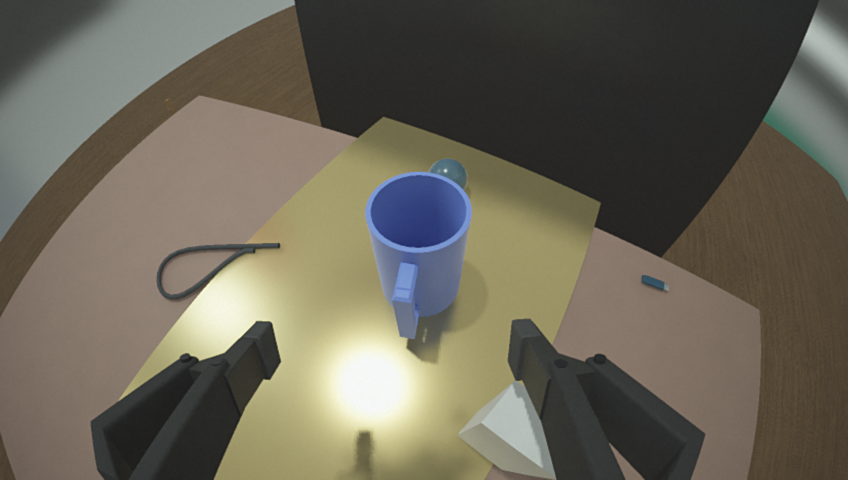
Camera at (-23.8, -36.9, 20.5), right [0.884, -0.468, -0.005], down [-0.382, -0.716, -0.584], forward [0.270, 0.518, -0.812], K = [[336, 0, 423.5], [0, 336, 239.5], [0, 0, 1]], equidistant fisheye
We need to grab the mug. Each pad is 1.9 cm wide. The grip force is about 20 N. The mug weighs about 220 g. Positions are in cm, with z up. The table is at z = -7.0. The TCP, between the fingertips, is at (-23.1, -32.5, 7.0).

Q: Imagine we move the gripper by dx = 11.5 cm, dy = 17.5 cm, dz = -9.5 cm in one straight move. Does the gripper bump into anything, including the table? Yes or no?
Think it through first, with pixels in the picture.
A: Path of the gripper's tip: (389, 346) to (430, 170)
Height above the table: 14.0 cm to 4.5 cm
After 20.0 cm, the body of the gripper hits the mug at (384, 236).
Answer: Yes

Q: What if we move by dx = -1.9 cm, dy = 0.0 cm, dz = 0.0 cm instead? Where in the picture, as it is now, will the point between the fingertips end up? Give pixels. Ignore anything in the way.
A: (349, 364)

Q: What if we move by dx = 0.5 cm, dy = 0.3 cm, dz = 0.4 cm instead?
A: (397, 331)

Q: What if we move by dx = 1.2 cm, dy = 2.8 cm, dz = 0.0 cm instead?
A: (386, 283)

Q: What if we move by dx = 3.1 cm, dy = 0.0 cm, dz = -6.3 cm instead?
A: (445, 355)
